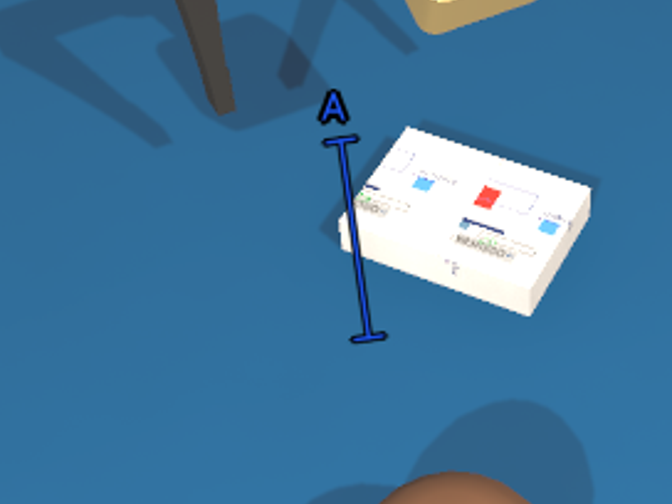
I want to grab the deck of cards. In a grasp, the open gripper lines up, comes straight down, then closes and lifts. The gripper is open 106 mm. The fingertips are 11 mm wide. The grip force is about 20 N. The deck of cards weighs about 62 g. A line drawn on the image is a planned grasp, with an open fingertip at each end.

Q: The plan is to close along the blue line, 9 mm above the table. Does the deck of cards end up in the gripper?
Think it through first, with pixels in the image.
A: Open fingertips: (340, 140) and (368, 337)
Way in: clear.
The fingers overlap it by 8 mm from their tips.
They meet a corner or a slope.
That's too steep for friction to hold.
Answer: No
